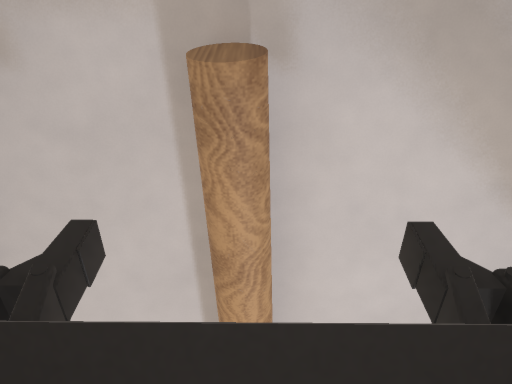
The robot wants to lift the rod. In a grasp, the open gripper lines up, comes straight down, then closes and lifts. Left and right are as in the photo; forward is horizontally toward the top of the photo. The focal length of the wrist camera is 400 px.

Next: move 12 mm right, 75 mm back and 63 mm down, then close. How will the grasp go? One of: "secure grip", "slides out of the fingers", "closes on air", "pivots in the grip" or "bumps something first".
secure grip

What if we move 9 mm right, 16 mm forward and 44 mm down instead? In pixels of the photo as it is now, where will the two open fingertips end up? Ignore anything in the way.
(147, 146) and (399, 147)

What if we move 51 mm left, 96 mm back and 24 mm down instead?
(58, 347) and (260, 349)

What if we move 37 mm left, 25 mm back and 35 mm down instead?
(57, 232) and (290, 233)

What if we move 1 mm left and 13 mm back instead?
(105, 265) and (392, 267)

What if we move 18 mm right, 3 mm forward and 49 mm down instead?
(174, 167) and (410, 168)

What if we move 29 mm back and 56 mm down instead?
(147, 213) and (358, 215)
